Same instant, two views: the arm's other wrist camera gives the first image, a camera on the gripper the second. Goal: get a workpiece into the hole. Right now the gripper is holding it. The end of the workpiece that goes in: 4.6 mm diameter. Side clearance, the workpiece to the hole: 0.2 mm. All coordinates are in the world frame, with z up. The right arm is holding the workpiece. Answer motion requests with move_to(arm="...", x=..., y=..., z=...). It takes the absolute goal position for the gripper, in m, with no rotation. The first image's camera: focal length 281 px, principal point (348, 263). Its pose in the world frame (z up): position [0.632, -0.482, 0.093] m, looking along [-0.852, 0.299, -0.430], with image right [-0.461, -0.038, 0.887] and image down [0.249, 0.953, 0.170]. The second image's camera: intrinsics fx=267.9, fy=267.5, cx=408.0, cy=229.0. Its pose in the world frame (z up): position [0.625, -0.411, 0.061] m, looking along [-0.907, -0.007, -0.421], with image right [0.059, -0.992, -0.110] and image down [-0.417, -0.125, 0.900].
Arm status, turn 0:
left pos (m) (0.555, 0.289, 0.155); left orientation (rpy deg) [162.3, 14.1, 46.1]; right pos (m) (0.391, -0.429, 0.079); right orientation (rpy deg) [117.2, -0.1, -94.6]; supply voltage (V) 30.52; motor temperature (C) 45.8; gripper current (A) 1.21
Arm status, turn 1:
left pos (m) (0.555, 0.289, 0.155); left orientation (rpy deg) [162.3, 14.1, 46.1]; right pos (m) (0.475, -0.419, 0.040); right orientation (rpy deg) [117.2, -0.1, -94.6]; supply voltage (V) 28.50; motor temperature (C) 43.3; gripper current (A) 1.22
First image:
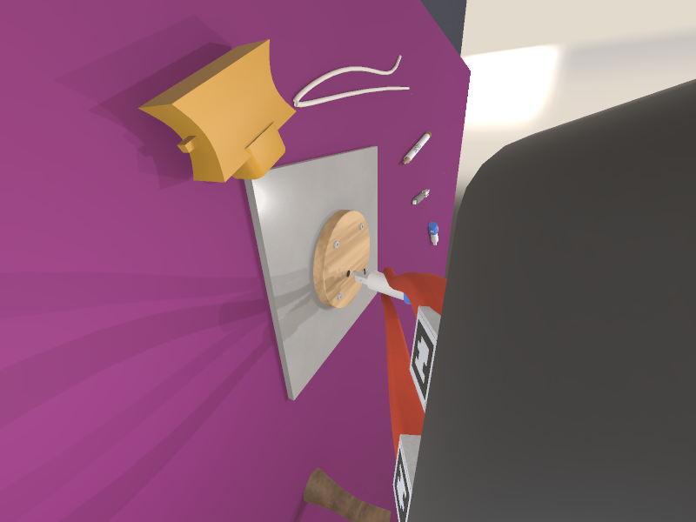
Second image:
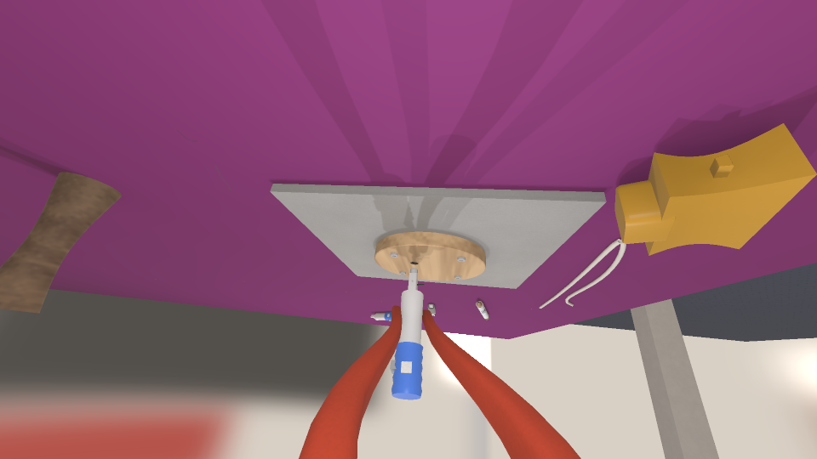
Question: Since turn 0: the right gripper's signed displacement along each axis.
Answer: (0.084, 0.010, -0.039)
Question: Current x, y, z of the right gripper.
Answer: (0.475, -0.419, 0.040)
